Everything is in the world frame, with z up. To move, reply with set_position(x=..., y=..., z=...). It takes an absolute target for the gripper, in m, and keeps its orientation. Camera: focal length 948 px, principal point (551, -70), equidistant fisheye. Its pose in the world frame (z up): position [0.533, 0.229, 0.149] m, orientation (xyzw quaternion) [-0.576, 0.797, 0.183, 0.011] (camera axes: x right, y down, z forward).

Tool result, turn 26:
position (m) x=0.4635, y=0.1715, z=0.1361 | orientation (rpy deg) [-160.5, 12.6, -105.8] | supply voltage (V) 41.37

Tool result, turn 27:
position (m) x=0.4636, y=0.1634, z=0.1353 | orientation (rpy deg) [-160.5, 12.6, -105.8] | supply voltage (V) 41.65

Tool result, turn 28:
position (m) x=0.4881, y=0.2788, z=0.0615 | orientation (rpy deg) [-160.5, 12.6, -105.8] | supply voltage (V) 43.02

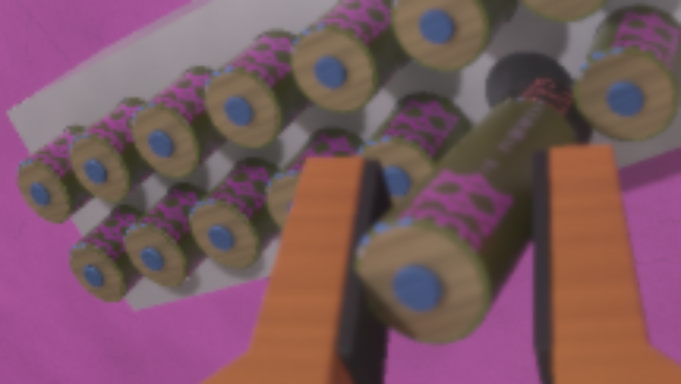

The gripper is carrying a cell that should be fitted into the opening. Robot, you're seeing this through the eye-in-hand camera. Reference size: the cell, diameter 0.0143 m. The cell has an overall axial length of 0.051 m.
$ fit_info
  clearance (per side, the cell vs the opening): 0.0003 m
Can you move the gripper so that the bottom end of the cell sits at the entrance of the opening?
set_position(x=0.4895, y=0.2829, z=0.0526)

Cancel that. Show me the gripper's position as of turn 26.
x=0.4635, y=0.1715, z=0.1361
